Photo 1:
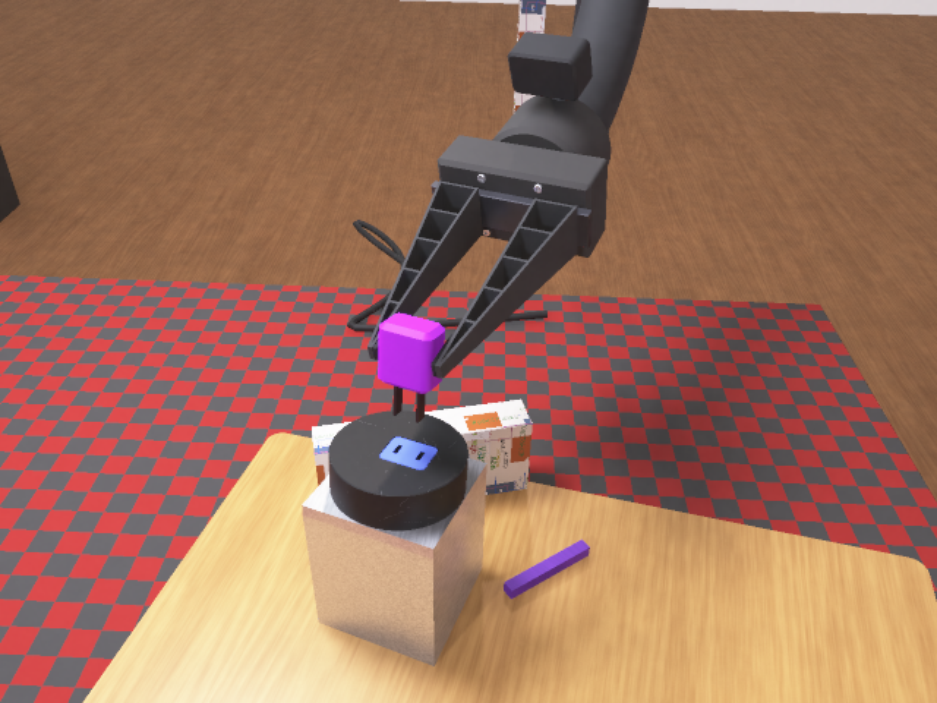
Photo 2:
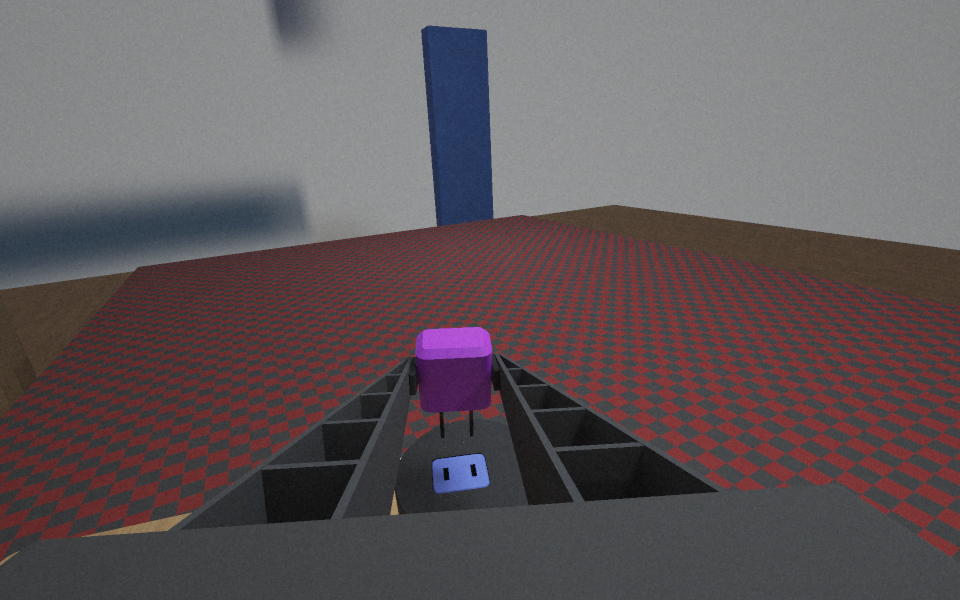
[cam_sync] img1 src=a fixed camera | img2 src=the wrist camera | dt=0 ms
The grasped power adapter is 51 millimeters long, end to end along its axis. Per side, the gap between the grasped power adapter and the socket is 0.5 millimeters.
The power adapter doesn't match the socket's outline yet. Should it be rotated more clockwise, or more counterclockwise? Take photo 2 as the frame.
It should be rotated more counterclockwise.
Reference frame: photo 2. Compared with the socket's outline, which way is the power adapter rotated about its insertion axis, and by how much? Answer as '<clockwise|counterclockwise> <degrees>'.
clockwise 4
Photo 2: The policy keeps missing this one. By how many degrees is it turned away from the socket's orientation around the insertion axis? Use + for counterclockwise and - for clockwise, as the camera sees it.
-4°
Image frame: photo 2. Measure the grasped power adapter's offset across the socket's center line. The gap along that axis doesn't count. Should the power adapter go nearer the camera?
Yes
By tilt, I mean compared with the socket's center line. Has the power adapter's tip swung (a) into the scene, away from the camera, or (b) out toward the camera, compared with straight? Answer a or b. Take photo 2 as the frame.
a
